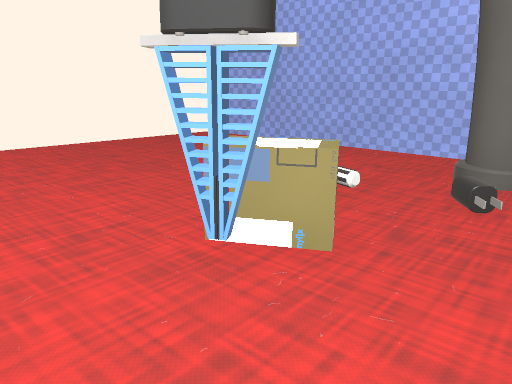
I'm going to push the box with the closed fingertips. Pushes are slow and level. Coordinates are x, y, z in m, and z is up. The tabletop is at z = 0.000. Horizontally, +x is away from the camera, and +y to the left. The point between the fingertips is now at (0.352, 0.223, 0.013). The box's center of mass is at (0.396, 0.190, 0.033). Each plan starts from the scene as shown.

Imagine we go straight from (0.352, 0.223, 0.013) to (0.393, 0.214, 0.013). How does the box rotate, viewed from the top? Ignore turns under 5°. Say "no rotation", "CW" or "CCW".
CW

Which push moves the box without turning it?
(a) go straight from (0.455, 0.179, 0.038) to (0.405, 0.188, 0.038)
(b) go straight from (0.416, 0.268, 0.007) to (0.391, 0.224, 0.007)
(a)

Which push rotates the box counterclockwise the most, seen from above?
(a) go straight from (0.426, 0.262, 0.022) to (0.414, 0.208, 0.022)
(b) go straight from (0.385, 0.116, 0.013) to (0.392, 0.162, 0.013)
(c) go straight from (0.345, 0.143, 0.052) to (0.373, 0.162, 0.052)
(c)

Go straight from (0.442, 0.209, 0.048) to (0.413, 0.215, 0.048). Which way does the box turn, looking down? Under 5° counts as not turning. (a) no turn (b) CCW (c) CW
b
